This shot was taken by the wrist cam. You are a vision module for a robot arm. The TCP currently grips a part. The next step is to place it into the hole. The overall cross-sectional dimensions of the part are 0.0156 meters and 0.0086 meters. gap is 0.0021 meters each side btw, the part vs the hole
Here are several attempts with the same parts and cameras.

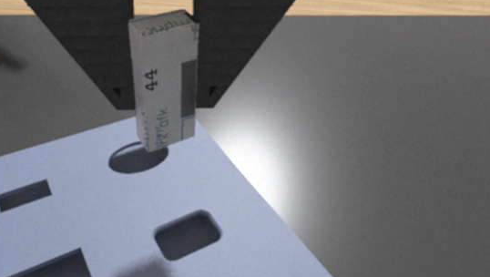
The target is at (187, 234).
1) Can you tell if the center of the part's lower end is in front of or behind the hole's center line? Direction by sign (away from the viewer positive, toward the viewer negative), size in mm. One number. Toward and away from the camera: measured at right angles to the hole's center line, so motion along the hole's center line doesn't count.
+13.3
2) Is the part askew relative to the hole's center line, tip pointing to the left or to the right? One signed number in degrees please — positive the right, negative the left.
0
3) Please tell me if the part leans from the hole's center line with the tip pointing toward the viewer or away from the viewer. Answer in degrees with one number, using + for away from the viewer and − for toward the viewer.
+2
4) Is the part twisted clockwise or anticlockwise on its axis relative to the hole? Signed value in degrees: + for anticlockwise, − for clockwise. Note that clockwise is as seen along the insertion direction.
0
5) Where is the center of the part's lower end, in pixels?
(166, 135)
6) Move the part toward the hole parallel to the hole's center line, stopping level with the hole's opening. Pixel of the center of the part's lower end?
(167, 201)
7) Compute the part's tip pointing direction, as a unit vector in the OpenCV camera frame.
[-0.04, 0.78, 0.62]

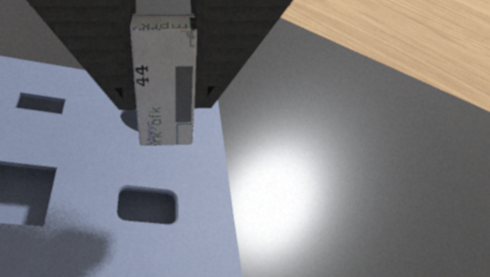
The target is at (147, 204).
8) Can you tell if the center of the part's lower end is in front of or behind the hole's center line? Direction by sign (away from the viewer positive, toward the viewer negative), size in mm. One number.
+5.6
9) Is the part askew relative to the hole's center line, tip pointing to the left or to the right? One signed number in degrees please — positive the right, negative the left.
+14
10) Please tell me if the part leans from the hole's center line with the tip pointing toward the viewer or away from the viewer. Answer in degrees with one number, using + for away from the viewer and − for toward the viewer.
-2
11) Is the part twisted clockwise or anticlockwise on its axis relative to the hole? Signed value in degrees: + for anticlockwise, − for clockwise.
0
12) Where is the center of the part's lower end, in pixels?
(166, 135)
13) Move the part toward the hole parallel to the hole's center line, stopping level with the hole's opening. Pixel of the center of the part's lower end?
(148, 190)
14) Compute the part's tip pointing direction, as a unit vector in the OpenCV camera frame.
[-0.04, 0.78, 0.62]

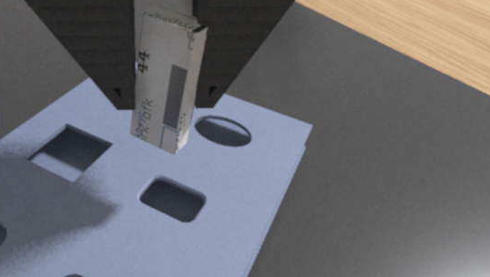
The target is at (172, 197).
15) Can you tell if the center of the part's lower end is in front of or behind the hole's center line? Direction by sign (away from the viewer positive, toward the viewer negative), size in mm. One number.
+3.3
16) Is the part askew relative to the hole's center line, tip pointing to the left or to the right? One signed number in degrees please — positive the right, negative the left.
-5
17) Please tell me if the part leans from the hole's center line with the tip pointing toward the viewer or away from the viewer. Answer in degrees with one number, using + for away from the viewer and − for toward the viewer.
-4
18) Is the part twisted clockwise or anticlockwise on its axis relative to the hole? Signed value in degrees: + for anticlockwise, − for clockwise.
0
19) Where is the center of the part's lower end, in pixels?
(158, 137)
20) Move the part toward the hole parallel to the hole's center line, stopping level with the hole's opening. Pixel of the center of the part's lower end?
(156, 189)
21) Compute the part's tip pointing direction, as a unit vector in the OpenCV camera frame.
[-0.18, 0.83, 0.53]

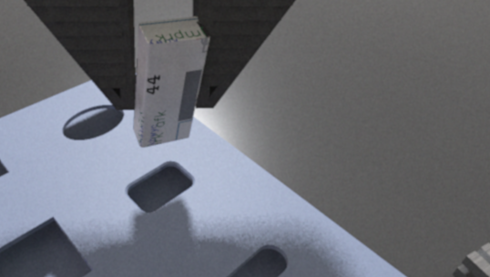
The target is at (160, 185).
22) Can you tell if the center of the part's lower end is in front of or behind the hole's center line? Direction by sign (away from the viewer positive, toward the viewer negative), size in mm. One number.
+5.7
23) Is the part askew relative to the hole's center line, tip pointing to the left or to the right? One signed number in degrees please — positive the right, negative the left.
-6
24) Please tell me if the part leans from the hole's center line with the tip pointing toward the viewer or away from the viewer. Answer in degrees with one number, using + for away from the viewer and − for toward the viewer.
+7
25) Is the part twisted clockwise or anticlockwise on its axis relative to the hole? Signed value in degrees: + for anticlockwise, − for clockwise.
-19
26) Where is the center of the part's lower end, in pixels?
(161, 132)
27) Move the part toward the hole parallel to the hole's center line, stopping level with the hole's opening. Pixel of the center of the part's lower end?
(162, 171)
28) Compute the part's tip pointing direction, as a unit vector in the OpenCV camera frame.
[-0.15, 0.70, 0.70]

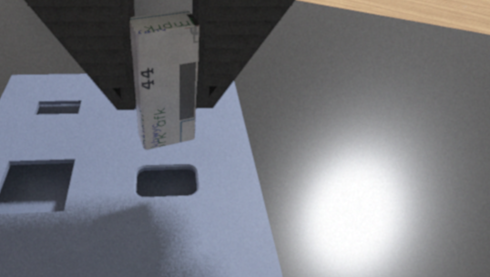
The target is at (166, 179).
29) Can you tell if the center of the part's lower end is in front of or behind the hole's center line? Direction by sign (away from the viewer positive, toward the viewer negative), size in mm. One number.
0.0
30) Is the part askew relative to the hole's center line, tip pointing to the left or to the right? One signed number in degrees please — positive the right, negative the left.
0
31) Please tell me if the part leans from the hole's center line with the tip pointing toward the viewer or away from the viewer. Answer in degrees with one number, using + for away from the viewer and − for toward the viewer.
+1
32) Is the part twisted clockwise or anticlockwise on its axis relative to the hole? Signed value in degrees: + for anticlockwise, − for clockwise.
+15
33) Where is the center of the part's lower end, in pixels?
(166, 135)
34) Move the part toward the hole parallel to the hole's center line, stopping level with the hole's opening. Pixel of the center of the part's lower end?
(167, 179)
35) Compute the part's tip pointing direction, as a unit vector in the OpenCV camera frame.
[-0.04, 0.78, 0.62]

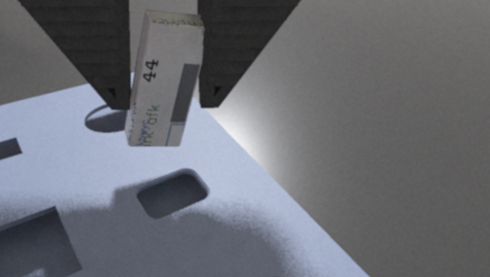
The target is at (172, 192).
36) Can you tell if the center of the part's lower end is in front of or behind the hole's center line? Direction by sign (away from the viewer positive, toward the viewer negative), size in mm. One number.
+10.2
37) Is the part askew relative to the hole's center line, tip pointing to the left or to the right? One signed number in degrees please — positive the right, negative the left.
-9
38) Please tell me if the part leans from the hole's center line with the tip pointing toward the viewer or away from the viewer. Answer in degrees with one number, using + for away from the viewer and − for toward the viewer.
-5
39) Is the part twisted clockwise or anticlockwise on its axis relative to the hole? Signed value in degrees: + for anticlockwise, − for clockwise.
-16
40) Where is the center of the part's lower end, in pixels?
(152, 137)
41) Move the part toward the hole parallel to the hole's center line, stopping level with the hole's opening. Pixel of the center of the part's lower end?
(151, 166)
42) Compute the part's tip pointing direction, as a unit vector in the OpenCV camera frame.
[-0.23, 0.83, 0.51]
